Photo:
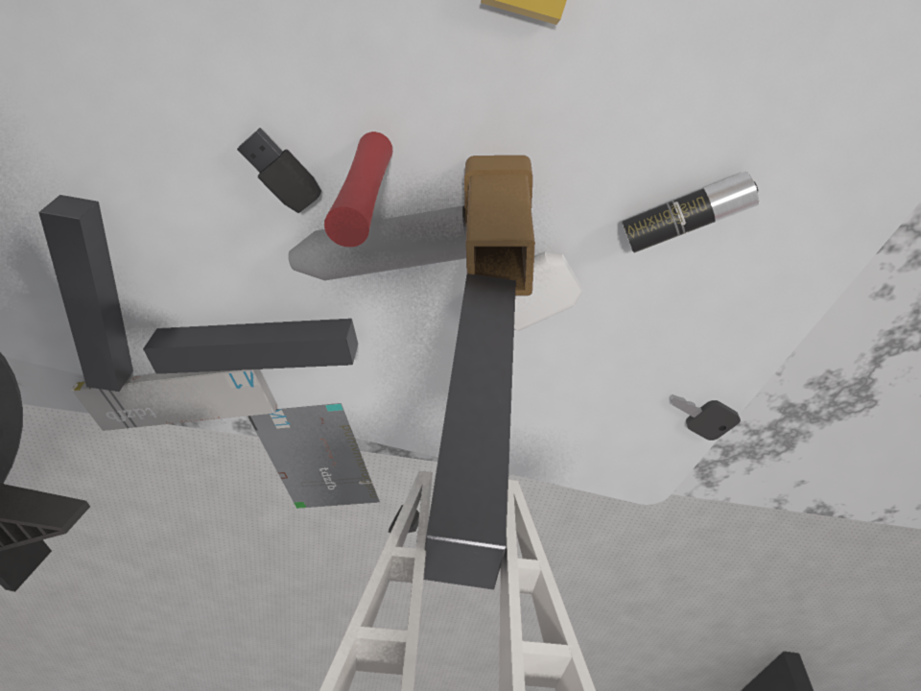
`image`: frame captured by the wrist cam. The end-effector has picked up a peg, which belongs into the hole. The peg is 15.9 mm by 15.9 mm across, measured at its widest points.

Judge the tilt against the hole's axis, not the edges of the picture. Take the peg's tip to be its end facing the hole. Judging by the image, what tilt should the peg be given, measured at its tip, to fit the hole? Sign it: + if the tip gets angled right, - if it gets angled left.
-3.1°

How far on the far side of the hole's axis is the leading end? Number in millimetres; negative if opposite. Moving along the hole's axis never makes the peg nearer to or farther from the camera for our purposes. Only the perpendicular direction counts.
7

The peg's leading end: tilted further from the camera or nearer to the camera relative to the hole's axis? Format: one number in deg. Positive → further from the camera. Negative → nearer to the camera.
0.7

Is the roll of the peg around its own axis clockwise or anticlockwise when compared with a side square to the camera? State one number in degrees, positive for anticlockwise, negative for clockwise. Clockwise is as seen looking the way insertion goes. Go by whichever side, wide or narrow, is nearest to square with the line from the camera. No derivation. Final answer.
-3.3

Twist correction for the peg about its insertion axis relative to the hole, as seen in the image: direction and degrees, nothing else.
counterclockwise 8.1°

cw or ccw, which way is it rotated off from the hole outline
cw
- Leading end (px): (488, 296)
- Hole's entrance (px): (500, 268)
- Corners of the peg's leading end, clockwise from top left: (466, 272), (516, 280), (508, 319), (461, 313)
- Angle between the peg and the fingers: 3.8°
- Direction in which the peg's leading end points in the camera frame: [0.09, -0.62, 0.78]

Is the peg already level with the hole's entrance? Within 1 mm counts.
No
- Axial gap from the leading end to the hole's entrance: 6 mm
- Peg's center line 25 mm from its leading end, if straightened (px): (487, 344)
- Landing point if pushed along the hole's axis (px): (488, 286)
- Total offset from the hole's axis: 8 mm
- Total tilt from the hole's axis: 3.2°
